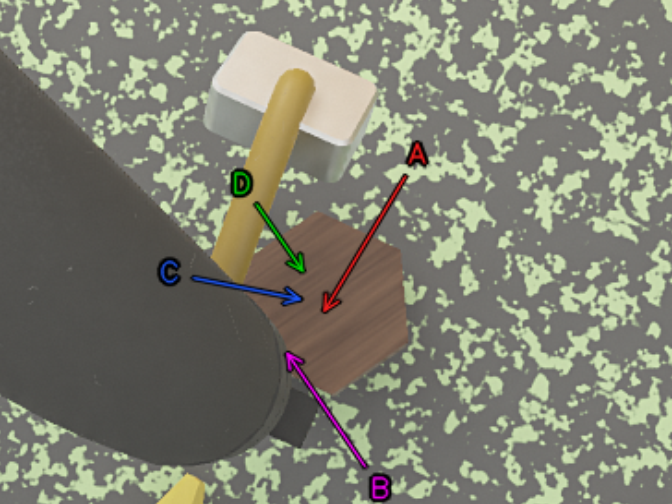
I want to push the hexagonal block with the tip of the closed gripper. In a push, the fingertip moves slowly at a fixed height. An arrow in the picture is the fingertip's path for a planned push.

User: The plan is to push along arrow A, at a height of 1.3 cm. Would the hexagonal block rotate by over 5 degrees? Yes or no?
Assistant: No
